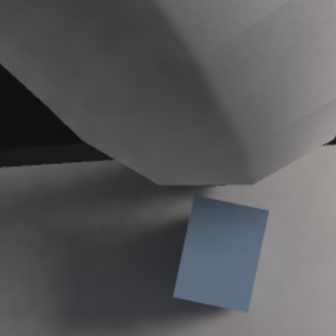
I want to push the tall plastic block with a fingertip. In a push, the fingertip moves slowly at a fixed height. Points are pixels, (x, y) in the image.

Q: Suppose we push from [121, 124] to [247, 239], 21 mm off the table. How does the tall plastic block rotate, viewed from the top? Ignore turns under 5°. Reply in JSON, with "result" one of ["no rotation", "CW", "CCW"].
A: {"result": "CW"}
